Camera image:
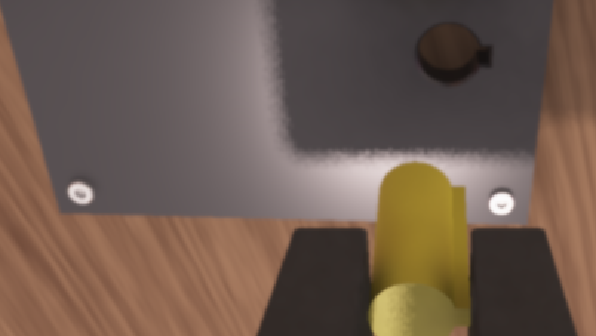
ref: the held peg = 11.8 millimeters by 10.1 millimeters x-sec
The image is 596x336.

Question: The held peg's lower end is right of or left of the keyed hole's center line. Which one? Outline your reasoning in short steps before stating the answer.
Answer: Leading end at (415, 193), keyed hole at (448, 55)
Gap along the axis ≈ 40.0 mm
Pushed straight in, it lands at (419, 64)
Its miss has a component of 29.2 px left
Scale that way ≈ 5.92 px/mm
Offset = 29.2 / 5.92 = 4.9 mm
Answer: left
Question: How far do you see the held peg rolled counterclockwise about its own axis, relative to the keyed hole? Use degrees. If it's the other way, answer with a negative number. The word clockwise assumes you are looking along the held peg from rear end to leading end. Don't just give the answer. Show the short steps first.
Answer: Across its leading end, its midline runs from (372, 193) to (458, 193)
Matched to the keyed hole, that would run from (372, 192) to (458, 195)
So it's rolled about 2° counterclockwise
Answer: 2
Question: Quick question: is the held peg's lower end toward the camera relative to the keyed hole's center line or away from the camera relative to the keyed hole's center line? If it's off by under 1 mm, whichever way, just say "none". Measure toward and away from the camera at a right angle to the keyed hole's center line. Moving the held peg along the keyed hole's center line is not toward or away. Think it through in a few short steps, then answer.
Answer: Leading end at (415, 193), keyed hole at (448, 55)
Gap along the axis ≈ 40.0 mm
Pushed straight in, it lands at (419, 64)
Its miss has a component of 9.3 px away from the camera
Scale that way ≈ 5.6 px/mm
Offset = 9.3 / 5.6 = 1.7 mm
Answer: away
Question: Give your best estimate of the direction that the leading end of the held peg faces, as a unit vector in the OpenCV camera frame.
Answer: [0.00, -0.66, 0.75]
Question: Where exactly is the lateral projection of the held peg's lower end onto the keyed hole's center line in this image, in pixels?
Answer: (452, 183)
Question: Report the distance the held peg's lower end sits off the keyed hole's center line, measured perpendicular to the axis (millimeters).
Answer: 5.2 mm
